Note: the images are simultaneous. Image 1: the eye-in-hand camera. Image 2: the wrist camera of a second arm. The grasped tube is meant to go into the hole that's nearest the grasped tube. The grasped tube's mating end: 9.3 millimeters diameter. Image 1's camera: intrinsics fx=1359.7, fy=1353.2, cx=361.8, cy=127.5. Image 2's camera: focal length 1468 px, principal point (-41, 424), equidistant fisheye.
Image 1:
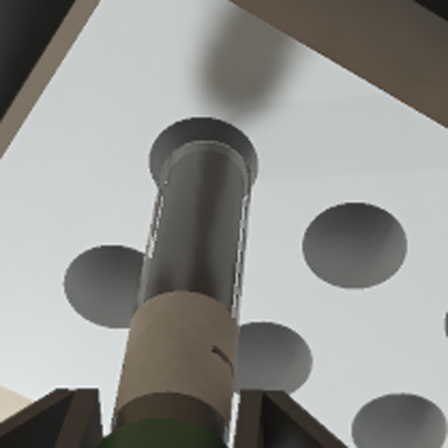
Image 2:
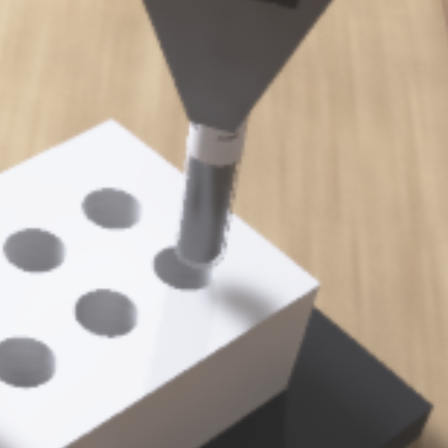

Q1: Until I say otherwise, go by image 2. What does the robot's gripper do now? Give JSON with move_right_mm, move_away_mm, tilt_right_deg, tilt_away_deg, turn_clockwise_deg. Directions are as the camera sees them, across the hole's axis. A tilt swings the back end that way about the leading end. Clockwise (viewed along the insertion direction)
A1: {"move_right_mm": -2.0, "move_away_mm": 1.0, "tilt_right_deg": 3, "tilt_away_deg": 0, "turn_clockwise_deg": 0}

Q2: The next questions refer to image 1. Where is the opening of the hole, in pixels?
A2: (203, 164)

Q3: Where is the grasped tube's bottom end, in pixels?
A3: (207, 174)

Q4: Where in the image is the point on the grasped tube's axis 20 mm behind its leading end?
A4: (189, 299)

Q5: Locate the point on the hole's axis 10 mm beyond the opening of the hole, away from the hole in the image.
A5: (195, 215)

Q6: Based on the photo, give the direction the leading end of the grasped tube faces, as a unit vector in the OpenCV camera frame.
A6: [-0.02, -0.53, 0.85]

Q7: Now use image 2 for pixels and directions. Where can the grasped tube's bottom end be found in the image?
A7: (198, 252)

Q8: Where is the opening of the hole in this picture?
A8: (184, 267)

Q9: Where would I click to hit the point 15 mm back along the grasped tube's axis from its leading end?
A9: (208, 190)

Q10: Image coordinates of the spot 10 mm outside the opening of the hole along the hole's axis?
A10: (193, 228)

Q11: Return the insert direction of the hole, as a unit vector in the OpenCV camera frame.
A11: [-0.05, 0.62, 0.78]

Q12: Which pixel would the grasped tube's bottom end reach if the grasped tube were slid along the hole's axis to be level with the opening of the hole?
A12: (193, 273)

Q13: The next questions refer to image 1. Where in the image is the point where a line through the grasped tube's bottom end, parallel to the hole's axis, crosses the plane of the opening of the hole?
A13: (211, 148)
